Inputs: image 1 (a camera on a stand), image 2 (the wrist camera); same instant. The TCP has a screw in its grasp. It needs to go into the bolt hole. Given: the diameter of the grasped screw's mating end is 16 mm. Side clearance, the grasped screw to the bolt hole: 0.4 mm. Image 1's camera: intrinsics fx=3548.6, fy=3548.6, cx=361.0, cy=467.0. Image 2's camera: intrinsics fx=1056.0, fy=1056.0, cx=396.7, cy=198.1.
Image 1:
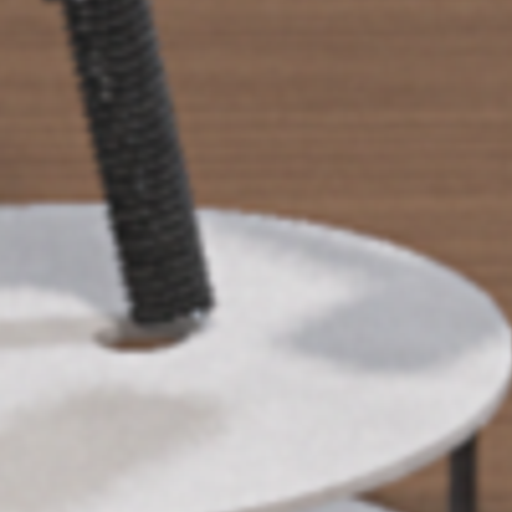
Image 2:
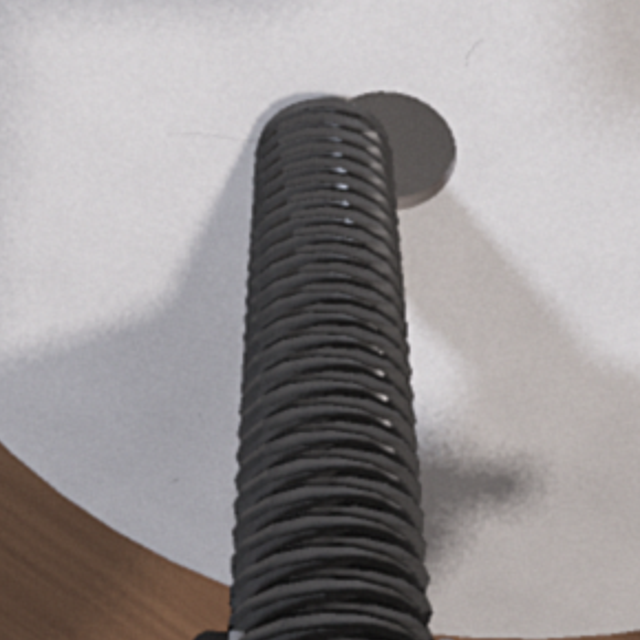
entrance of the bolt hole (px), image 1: (141, 337)
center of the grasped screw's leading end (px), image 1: (174, 314)
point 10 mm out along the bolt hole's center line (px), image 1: (139, 281)
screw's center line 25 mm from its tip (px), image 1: (143, 178)
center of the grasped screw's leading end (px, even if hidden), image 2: (323, 149)
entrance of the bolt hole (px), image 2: (386, 153)
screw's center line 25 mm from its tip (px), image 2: (326, 310)
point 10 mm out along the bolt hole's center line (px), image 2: (380, 201)
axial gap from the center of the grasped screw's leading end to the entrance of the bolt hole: 2.4 mm
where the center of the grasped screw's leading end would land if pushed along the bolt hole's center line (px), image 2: (325, 138)
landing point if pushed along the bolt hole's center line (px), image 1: (174, 327)
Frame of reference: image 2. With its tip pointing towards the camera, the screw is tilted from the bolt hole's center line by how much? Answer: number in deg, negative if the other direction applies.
6
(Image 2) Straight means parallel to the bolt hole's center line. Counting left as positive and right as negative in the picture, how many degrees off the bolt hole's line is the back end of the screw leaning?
-7°
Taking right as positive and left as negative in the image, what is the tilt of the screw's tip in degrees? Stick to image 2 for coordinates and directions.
-7°
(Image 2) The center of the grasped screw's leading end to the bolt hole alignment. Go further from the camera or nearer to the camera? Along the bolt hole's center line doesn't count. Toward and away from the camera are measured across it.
further
